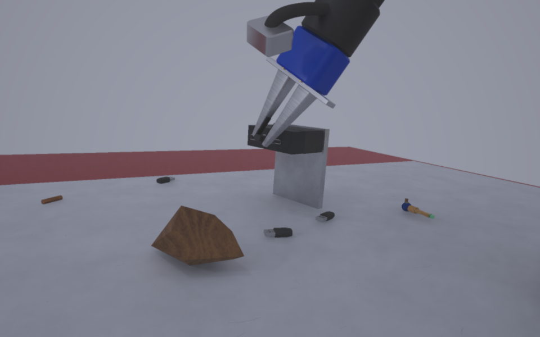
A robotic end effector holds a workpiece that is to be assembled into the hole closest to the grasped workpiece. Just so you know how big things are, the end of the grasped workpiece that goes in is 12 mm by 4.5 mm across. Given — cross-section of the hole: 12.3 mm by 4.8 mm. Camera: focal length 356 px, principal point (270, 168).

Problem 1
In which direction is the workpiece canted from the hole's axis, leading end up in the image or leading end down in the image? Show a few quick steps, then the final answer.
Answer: Leading end at (271, 141)
30 mm back along its center line: (258, 137)
If it were straight, that would be at (255, 142)
The difference has a component of 4.7 px up in the image
At about 0.74 px/mm, that's 4.7 / 0.74 = 6.4 mm
Its back end leans asin(6.4 / 30) = 12° that way, so its leading end points down in the image
So: down
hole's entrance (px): (276, 141)
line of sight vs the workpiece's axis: 38°
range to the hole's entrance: 51.0 cm
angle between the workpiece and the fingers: 90°
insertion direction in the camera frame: [0.72, -0.09, 0.68]
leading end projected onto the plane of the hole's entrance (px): (277, 141)
